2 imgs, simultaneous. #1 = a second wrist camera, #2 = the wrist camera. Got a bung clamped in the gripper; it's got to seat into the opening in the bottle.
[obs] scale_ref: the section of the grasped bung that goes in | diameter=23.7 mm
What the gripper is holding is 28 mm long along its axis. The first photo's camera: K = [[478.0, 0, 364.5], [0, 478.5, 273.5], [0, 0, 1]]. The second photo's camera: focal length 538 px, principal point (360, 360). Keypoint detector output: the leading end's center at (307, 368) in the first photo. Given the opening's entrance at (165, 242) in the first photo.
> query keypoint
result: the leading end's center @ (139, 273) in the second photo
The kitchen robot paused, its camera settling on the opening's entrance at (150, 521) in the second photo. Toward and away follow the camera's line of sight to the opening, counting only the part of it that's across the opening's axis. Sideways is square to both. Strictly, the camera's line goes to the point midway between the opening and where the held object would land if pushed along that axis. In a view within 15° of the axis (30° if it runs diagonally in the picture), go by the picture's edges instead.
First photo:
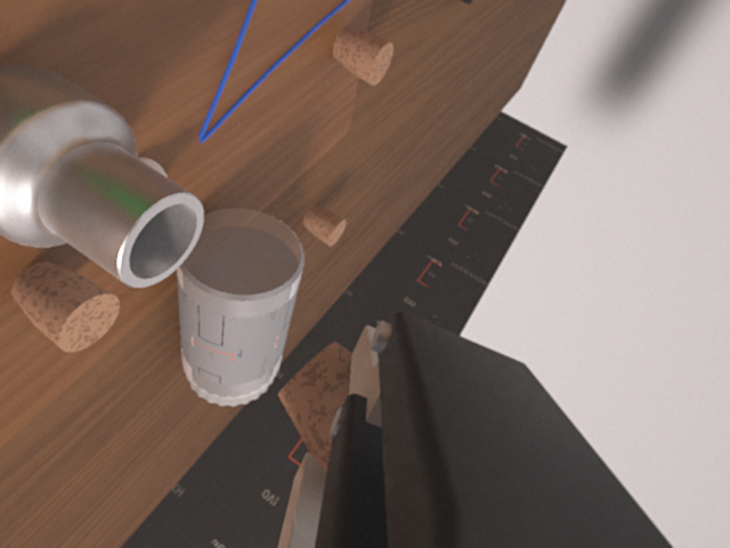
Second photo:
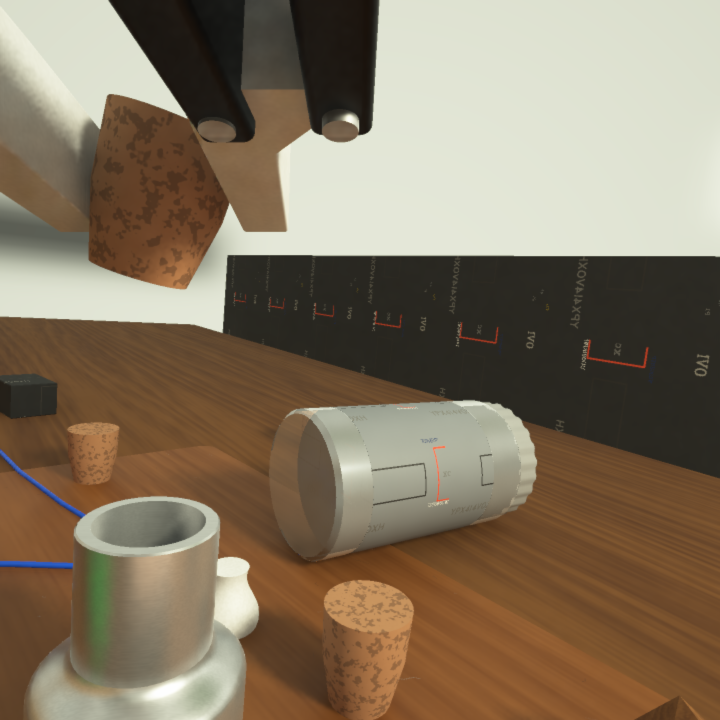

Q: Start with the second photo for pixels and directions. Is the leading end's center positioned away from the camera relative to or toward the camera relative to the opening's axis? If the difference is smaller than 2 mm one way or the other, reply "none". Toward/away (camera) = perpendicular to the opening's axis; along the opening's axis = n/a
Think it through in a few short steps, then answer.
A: The second photo: leading end at (139, 273), opening at (150, 521)
The first photo: leading end at (307, 368), opening at (165, 242)
Let g be the gap along the axis, d the offset away from the second photo's camera, and s the offset to the right in the second photo
s ≈ -4.3 mm
In the second photo it looks 45.6 mm out along the axis: 0.91 g + 0.41 d + 0.01 s = 45.6
In the first photo it looks 5.6 mm across the axis (down is positive): -0.71 d + 0.71 s = 5.6
Solving: g = 55.6 mm, d = -12.2 mm
Final answer: toward
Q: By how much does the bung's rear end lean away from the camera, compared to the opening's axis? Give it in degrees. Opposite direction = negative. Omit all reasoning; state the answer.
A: -7
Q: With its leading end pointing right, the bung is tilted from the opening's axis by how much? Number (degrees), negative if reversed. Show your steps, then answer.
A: Leading end at (139, 273)
20 mm back along its center line: (168, 170)
If it were straight, that would be at (143, 165)
The difference has a component of 24.7 px right
At about 5.82 px/mm, that's 24.7 / 5.82 = 4.2 mm
Its rear end leans asin(4.2 / 20) = 12° that way, so its leading end points left
Final answer: -12
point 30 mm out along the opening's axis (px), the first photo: (249, 299)
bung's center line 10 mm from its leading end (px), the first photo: (336, 400)
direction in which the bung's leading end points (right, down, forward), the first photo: [-0.68, -0.71, 0.14]
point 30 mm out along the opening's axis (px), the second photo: (156, 392)
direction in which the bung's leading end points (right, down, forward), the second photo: [-0.33, 0.93, 0.14]
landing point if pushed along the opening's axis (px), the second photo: (127, 549)
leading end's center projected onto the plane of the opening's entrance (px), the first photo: (130, 245)
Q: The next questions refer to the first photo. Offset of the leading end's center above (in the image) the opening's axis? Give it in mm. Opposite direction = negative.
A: -5.9
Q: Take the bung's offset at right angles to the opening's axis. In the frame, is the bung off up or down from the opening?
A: down
